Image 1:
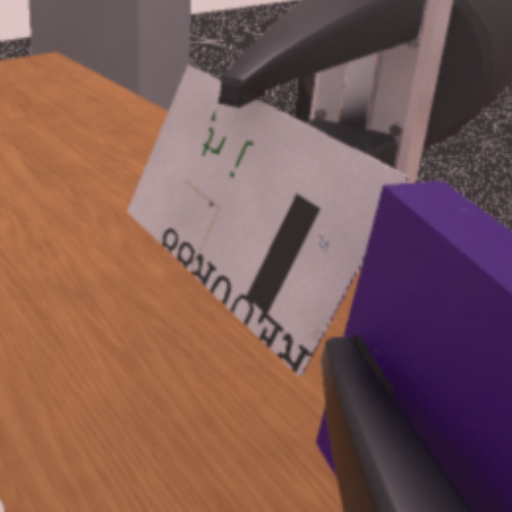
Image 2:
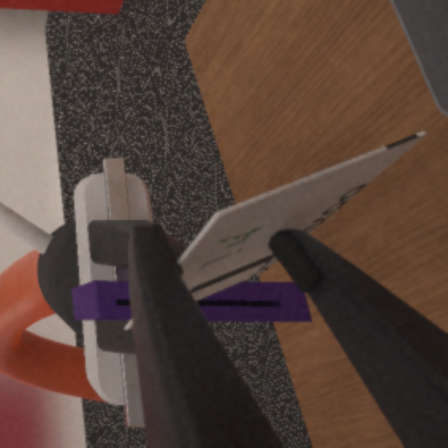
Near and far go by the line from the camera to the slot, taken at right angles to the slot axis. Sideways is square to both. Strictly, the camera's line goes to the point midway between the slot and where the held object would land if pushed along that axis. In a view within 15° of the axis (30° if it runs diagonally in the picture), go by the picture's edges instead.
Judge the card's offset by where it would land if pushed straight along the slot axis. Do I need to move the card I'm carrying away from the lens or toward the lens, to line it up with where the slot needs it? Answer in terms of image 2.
I need to move it away from the lens.

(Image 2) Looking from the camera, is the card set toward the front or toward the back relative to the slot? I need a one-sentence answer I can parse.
It is set toward the front.

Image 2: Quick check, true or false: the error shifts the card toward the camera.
True

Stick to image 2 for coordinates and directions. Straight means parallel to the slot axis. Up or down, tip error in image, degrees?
Down 14.4°

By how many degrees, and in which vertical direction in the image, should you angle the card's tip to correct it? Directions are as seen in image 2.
14.4° up

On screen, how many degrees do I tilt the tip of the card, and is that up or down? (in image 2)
14.4°, up

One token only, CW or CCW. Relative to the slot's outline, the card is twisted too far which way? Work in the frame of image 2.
CCW

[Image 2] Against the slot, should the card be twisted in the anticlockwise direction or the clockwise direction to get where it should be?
clockwise

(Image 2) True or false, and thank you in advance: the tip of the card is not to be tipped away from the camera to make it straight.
False

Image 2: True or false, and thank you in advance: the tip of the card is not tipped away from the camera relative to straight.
True

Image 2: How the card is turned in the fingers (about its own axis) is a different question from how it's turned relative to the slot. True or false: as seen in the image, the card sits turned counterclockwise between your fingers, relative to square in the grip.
True

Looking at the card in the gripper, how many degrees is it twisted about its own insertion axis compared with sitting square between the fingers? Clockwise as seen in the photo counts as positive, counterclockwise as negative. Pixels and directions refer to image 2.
-20.4°

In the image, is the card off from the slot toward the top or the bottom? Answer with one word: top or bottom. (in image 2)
top

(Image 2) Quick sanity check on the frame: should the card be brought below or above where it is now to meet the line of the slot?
Below

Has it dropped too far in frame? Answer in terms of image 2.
No
